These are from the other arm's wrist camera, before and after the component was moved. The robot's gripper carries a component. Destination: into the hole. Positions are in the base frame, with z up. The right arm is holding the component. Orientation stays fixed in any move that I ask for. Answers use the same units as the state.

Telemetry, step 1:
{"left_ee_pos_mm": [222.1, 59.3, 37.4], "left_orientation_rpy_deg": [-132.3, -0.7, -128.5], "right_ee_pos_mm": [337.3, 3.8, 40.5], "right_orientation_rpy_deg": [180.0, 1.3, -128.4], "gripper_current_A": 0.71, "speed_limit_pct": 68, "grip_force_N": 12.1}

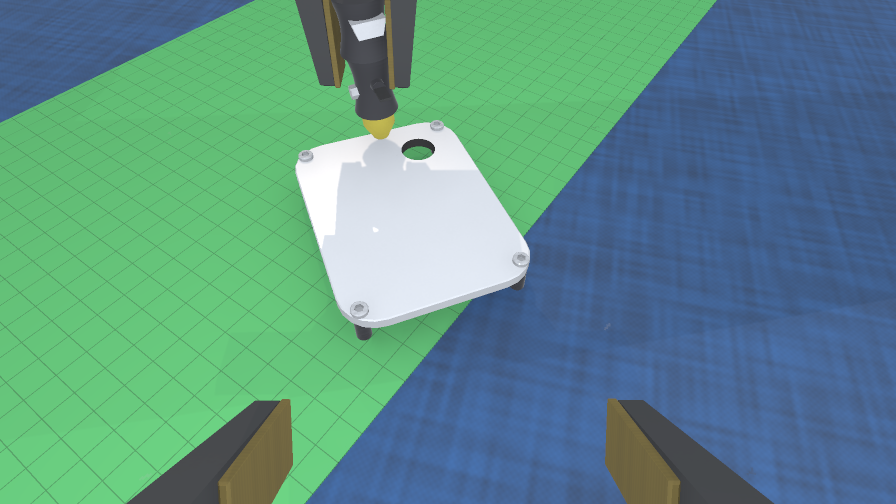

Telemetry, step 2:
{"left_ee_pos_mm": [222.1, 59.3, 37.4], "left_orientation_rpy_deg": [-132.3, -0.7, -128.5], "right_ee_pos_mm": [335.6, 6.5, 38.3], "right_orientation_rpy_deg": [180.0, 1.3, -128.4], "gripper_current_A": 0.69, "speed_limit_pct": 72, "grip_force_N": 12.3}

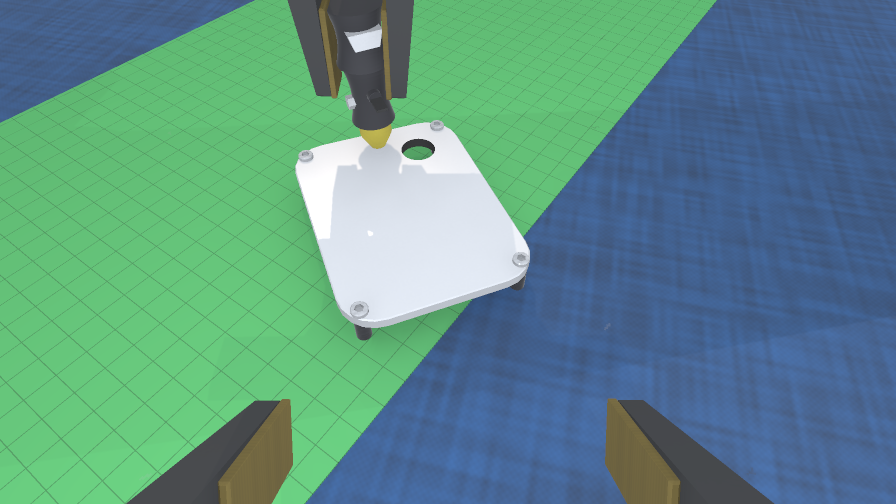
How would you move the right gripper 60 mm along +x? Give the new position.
[395.6, 6.5, 38.3]
